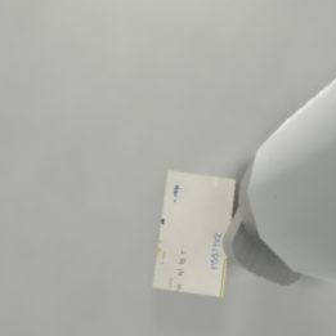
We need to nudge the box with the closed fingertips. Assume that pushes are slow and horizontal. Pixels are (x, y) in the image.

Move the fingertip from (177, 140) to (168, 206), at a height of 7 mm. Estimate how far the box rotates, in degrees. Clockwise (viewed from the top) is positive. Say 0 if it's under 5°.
-18
